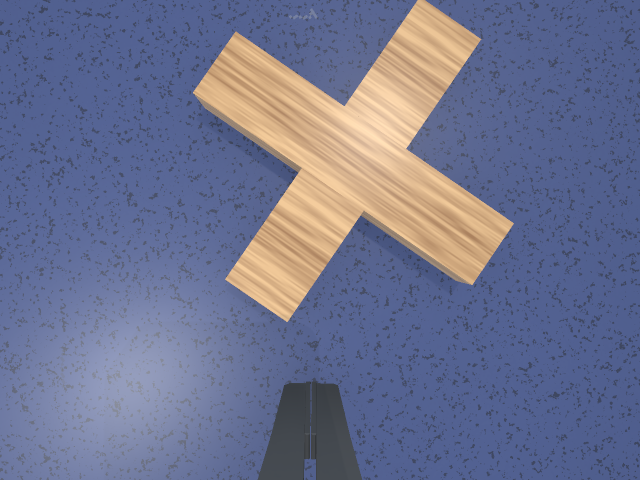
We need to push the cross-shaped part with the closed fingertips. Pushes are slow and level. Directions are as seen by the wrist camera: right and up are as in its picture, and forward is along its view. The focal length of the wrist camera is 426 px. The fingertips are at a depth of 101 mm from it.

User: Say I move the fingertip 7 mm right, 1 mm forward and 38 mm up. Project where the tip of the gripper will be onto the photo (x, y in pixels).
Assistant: (340, 232)

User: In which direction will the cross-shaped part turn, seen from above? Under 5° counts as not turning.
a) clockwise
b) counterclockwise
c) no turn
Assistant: a
